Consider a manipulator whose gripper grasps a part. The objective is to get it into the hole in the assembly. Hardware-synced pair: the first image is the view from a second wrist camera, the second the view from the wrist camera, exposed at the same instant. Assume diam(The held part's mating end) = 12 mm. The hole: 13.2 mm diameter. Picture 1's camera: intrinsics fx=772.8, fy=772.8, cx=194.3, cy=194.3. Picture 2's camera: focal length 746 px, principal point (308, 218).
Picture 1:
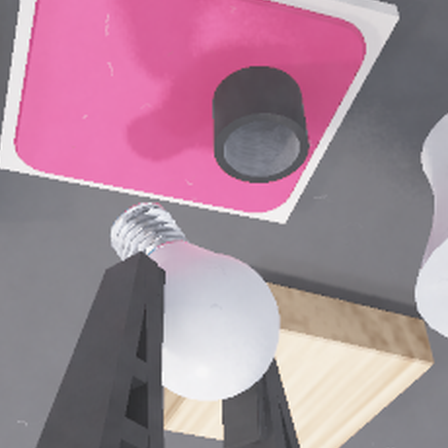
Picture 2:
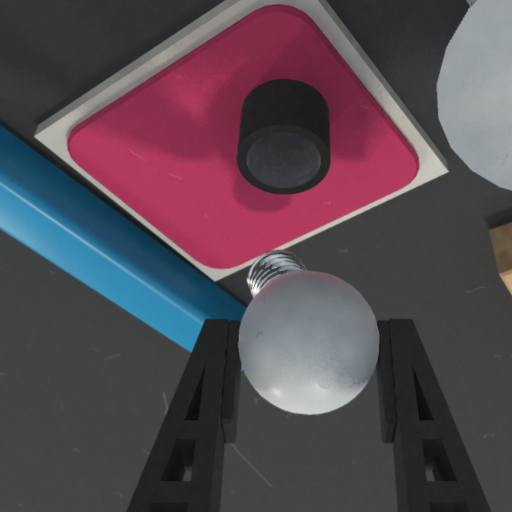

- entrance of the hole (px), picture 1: (261, 149)
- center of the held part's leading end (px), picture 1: (138, 226)
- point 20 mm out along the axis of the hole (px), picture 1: (269, 237)
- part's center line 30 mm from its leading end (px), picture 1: (218, 342)
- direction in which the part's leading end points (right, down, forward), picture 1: [-0.47, -0.59, 0.66]
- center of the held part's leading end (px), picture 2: (276, 275)
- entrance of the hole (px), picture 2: (283, 161)
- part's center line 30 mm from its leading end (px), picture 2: (314, 353)
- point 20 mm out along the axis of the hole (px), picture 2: (280, 245)
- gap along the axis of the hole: 4 mm
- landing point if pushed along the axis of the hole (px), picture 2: (276, 259)
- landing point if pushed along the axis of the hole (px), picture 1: (139, 209)
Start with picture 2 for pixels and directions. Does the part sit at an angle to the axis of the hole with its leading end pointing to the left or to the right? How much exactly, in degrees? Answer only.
left, 13 degrees
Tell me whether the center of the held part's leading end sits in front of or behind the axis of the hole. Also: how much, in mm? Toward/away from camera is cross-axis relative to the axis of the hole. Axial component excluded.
behind, 27 mm
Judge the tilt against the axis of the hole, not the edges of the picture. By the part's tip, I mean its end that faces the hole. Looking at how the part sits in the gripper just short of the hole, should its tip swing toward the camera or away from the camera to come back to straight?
Its tip should swing 26° toward the camera.
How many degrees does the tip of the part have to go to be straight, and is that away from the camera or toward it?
26°, toward the camera
